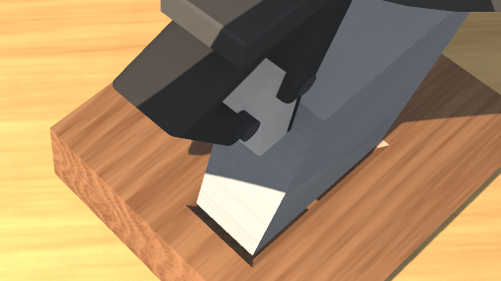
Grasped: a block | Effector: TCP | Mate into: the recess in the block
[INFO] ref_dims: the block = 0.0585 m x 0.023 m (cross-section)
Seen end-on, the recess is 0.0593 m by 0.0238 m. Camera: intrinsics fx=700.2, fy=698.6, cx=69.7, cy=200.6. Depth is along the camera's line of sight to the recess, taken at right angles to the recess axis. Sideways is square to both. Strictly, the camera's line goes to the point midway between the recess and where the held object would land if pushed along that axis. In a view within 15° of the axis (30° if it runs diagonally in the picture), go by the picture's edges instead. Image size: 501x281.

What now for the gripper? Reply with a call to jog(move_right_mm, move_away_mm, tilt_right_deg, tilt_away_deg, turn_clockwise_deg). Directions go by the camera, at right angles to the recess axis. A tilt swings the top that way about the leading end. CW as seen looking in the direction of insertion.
jog(0.1, 0.3, 0, 0, 0)
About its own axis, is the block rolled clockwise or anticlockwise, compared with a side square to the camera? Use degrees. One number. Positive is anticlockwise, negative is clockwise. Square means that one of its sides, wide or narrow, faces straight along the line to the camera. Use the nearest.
-19
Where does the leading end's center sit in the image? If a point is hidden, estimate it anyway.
(289, 172)
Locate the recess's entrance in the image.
(289, 174)
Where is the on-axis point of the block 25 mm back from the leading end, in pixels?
(311, 129)
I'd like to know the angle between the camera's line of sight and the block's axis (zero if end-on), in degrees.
32
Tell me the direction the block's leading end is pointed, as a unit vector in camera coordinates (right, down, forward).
[0.03, 0.45, 0.89]
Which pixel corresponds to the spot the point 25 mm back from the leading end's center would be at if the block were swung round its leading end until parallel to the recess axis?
(311, 129)
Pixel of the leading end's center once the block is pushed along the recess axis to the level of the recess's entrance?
(288, 174)
